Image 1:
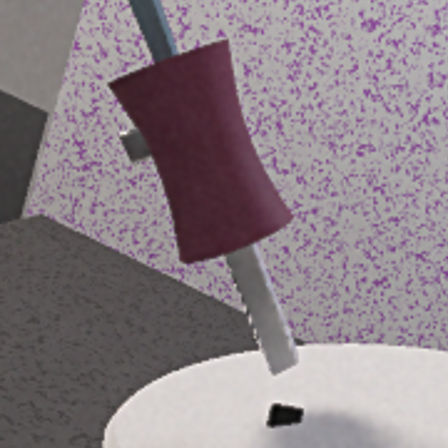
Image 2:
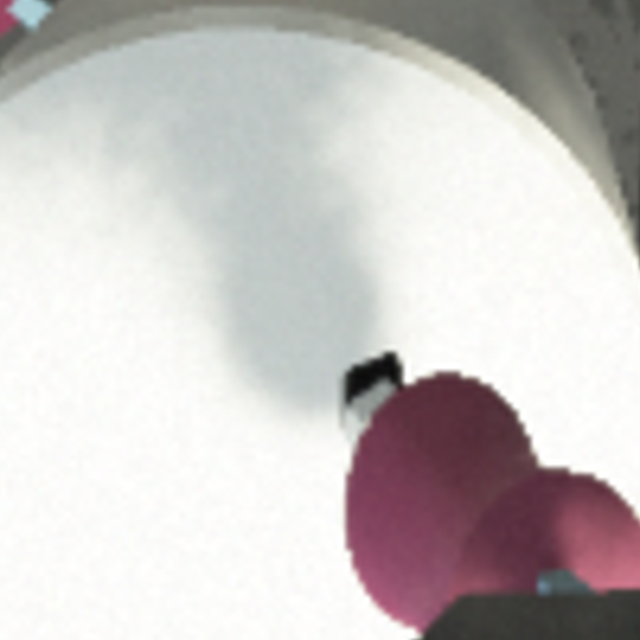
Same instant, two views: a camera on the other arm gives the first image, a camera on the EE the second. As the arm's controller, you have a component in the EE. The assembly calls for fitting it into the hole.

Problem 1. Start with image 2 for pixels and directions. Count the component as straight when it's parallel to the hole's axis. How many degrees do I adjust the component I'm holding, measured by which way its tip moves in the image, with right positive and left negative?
20°

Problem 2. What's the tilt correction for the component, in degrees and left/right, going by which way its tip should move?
20° right

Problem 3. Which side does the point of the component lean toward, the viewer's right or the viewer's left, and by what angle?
The viewer's left, 20°
